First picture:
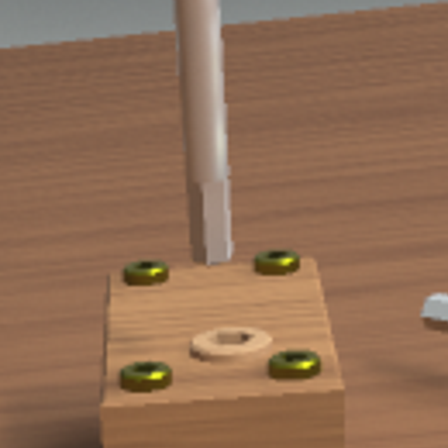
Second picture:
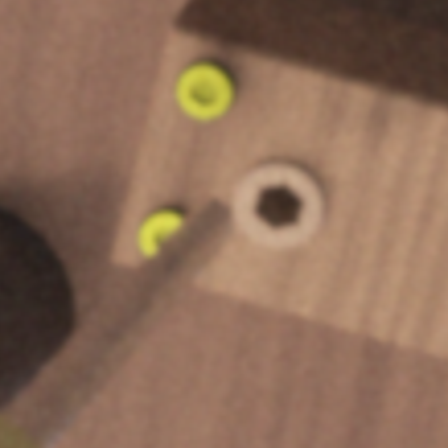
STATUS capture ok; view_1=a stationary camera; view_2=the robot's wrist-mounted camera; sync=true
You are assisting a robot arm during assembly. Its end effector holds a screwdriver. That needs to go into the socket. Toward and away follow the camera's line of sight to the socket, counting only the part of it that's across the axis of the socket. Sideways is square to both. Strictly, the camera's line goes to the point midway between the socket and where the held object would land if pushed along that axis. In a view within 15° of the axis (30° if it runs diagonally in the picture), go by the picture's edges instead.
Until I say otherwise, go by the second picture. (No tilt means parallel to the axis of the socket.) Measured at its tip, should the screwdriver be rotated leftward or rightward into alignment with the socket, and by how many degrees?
Leftward, 6.8°

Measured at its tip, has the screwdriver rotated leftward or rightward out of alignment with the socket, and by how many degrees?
Rightward, 6.8°
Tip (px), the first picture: (212, 259)
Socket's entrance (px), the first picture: (230, 338)
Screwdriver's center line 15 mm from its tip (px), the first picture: (204, 132)
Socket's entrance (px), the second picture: (278, 206)
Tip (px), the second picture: (215, 218)
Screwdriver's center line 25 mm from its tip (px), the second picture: (134, 309)
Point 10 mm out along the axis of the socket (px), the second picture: (262, 243)
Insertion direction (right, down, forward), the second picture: [0.09, -0.26, 0.96]
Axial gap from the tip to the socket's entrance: 11.2 mm
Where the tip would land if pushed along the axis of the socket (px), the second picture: (235, 178)
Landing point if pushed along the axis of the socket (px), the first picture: (216, 352)

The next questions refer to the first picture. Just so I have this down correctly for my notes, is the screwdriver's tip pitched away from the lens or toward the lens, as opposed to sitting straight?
Away

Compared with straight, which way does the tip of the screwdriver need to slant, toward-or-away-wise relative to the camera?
Toward the camera
